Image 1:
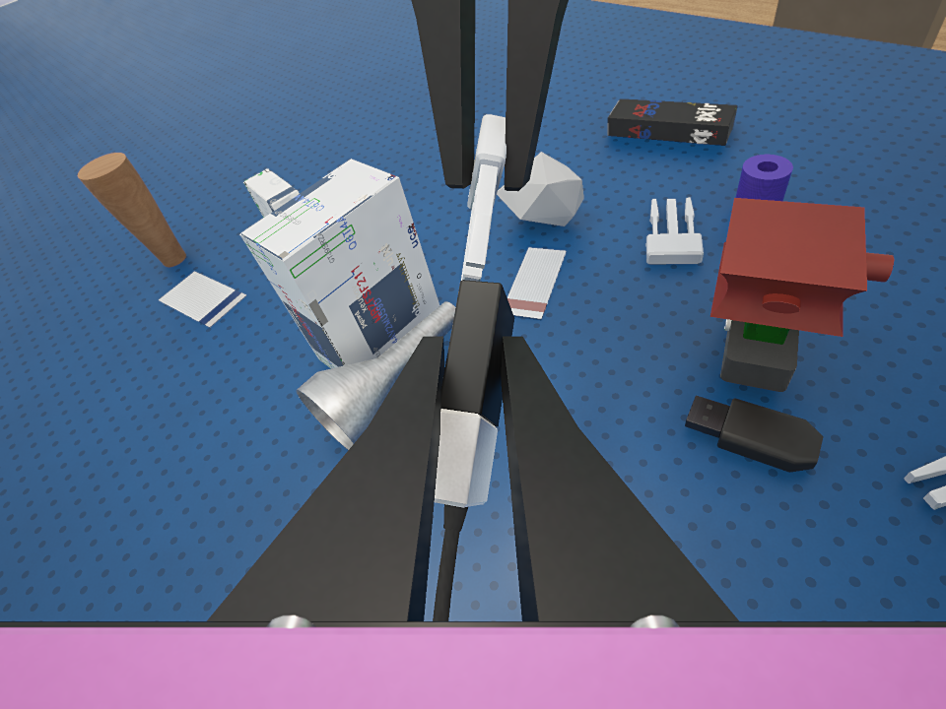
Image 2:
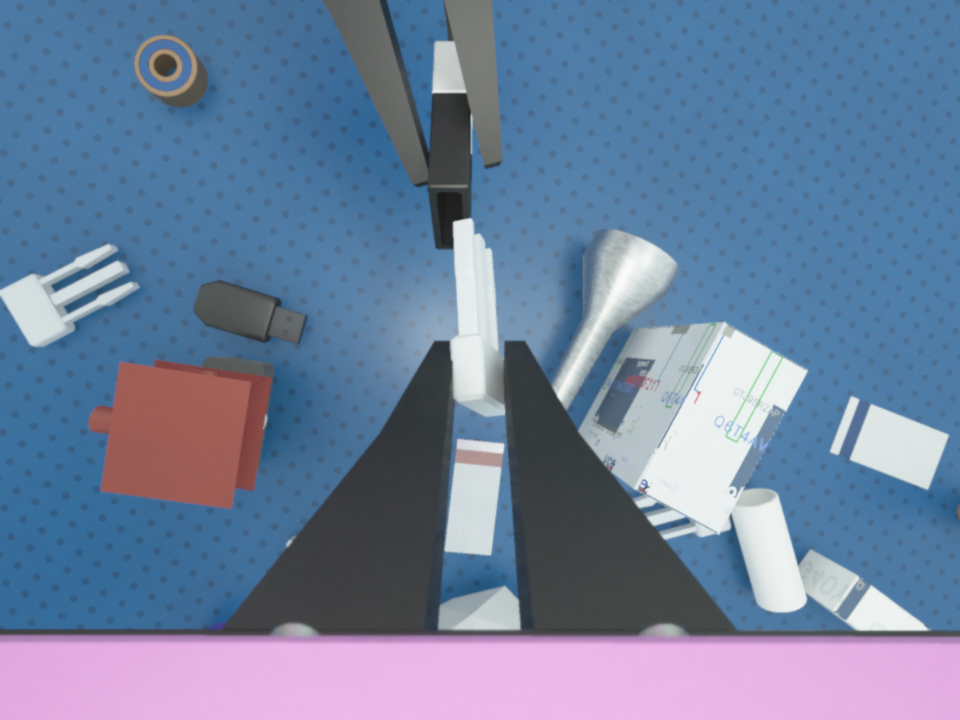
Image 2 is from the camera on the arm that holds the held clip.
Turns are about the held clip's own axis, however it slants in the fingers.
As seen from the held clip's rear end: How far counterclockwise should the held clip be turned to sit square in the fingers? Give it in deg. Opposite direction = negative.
-16.9
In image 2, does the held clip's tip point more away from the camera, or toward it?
away
